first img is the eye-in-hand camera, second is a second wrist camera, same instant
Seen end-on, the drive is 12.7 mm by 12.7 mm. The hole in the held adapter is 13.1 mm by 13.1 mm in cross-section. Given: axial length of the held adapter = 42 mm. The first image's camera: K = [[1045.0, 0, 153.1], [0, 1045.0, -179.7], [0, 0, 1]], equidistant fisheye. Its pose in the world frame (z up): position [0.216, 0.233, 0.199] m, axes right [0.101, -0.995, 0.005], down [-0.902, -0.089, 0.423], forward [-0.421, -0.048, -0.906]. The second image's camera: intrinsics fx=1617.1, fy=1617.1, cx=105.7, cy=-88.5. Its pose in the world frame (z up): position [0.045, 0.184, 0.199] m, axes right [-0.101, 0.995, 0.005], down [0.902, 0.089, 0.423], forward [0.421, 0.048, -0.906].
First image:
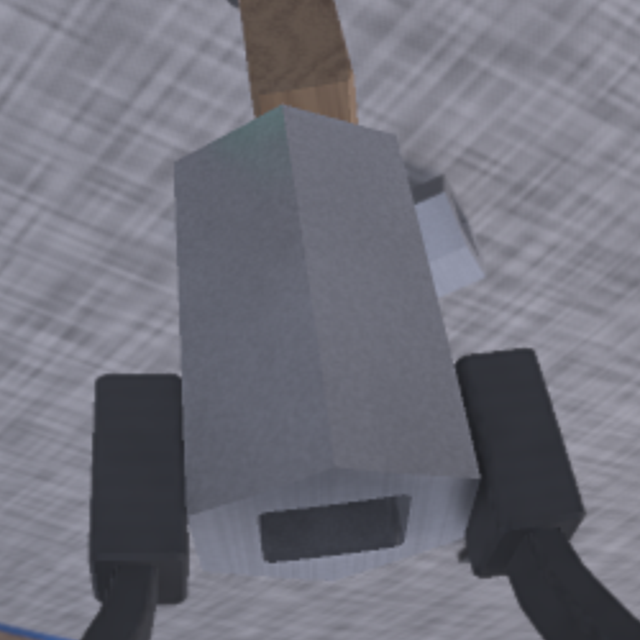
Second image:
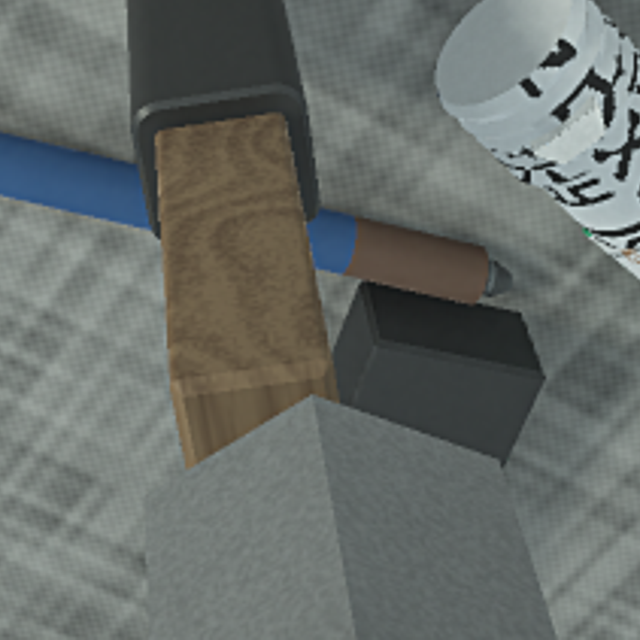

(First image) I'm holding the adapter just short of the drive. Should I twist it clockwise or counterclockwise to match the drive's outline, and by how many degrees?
Counterclockwise, 3 degrees.
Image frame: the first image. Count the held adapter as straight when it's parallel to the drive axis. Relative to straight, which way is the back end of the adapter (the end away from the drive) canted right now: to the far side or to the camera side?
Far side
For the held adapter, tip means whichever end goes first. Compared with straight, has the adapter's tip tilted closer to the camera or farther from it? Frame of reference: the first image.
Closer to the camera.
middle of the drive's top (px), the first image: [307, 121]
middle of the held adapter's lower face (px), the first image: [287, 189]
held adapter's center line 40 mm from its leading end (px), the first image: [331, 508]
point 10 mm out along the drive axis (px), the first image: [317, 177]
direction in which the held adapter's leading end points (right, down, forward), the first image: [-0.01, -0.48, 0.88]
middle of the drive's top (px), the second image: [262, 440]
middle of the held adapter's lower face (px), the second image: [328, 554]
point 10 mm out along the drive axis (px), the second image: [275, 540]
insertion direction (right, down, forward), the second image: [-0.01, -0.42, 0.91]
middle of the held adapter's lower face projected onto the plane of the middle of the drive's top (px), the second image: [308, 438]
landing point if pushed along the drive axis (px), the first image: [277, 123]
